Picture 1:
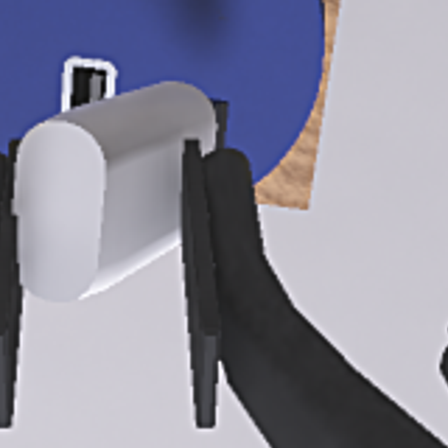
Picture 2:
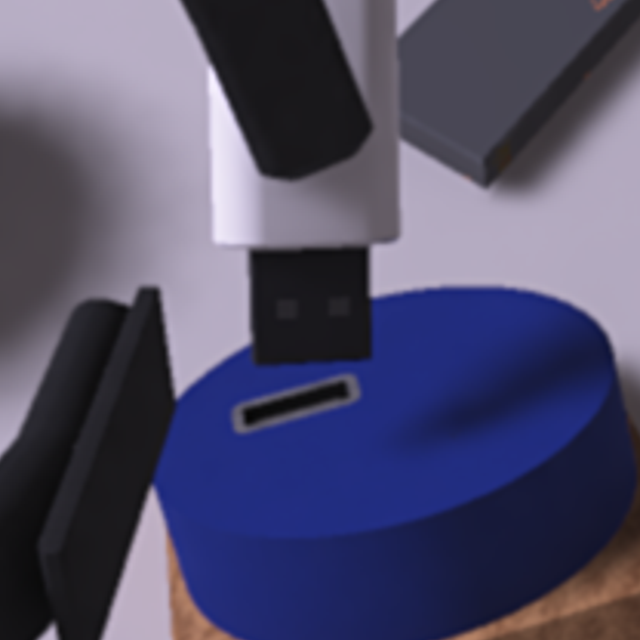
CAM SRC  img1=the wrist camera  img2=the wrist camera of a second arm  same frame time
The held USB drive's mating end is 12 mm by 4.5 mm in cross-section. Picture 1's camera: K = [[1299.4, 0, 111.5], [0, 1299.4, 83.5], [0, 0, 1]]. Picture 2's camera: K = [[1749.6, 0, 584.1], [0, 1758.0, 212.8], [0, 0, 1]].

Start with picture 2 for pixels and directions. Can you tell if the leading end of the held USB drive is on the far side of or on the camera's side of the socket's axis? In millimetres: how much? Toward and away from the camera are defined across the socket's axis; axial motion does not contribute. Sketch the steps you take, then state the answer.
Picture 2: tip at [311, 360], socket at [296, 403]
Picture 1: tip at [208, 145], socket at [87, 108]
Let g be the gap along the axis, d the offset away from picture 2's camera, and s the offset to the right in picture 2
s ≈ 2.8 mm
In picture 2 it looks 3.7 mm out along the axis: 0.89 g + 0.46 d = 3.7
In picture 1 it looks 15.9 mm across the axis (right is positive): -0.95 d - 0.3 s = 15.9
Solving: g = 13.3 mm, d = -17.6 mm
So: 17.6 mm to the camera's side

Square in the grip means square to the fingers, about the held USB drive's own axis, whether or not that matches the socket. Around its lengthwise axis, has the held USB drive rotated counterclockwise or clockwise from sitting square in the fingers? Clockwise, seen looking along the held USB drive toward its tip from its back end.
clockwise

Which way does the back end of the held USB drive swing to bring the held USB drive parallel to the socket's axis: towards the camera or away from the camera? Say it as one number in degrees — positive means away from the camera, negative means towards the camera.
-17

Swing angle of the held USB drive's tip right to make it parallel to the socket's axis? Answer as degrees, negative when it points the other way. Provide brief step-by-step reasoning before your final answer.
Tip at [311, 360]
10 mm back along its center line: [309, 263]
If it were straight, that would be at [287, 273]
The difference has a component of 23.9 px right
At about 10.02 px/mm, that's 23.9 / 10.02 = 2.4 mm
Its back end leans asin(2.4 / 10) = 14° that way, so its tip points left
So: 14

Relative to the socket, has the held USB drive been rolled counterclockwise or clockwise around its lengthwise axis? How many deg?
3 degrees counterclockwise
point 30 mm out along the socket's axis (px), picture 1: [44, 211]
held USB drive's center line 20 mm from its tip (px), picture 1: [147, 172]
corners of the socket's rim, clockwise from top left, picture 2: [241, 408], [345, 379], [351, 398], [244, 428]
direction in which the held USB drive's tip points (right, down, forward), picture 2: [0.01, 1.00, 0.07]
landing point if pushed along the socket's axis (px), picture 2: [341, 470]
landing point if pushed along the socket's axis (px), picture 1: [216, 103]

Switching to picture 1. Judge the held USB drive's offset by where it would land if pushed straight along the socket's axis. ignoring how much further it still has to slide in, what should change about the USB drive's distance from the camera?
make it farther
